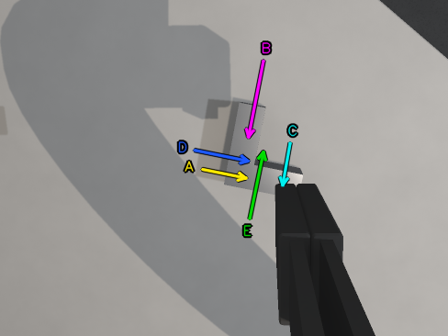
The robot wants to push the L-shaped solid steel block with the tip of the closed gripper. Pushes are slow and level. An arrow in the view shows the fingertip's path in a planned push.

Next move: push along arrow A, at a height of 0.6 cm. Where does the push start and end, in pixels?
From (202, 169) to (245, 178)

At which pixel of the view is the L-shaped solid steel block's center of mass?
(256, 157)

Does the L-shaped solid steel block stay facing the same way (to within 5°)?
No
